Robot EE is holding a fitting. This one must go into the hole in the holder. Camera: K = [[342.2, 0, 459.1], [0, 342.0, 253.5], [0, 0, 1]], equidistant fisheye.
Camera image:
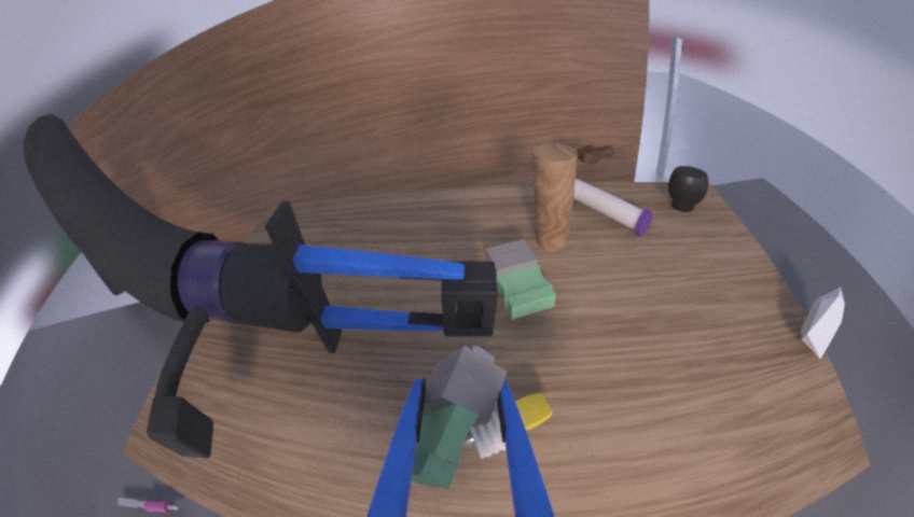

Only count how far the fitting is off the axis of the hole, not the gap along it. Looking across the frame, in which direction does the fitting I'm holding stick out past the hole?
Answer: To the right.
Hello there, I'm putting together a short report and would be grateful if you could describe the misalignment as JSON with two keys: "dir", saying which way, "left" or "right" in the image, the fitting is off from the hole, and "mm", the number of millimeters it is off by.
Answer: {"dir": "right", "mm": 2}
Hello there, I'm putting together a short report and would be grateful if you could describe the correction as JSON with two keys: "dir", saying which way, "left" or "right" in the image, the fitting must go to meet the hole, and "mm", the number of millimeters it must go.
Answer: {"dir": "left", "mm": 2}
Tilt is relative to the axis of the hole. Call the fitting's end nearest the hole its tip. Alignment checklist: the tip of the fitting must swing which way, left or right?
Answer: left
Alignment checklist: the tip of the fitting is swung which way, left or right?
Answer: right
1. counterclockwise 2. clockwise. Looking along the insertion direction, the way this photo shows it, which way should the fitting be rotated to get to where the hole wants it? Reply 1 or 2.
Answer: 1
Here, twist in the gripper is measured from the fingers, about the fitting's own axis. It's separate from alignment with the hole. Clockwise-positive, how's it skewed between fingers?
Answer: +30°
